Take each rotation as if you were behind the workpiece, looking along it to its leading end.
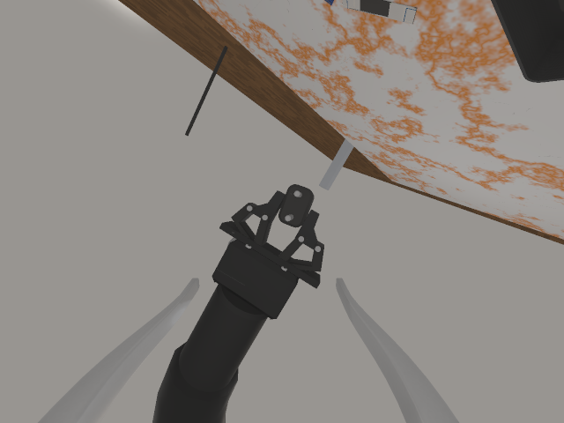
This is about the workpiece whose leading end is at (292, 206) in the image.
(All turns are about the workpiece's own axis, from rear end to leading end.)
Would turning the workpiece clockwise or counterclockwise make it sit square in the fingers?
Counterclockwise
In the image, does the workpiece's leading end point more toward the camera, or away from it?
Toward
